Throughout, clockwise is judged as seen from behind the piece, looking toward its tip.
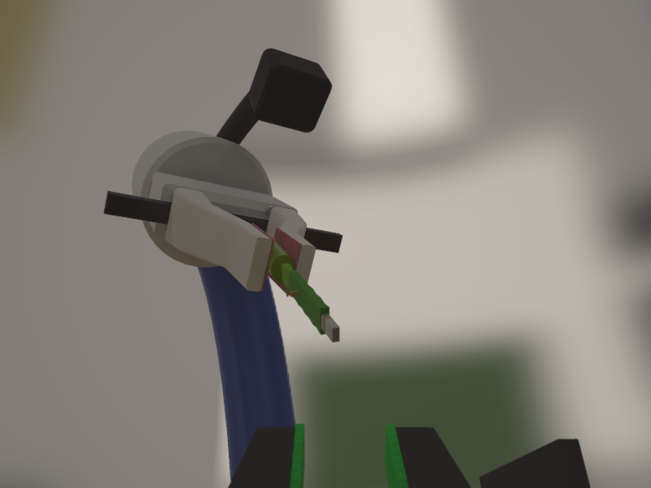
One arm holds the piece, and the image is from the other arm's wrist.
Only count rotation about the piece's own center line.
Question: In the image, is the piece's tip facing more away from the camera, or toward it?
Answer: toward
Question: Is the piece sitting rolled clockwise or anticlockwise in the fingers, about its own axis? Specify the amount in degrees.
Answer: clockwise, 16 degrees
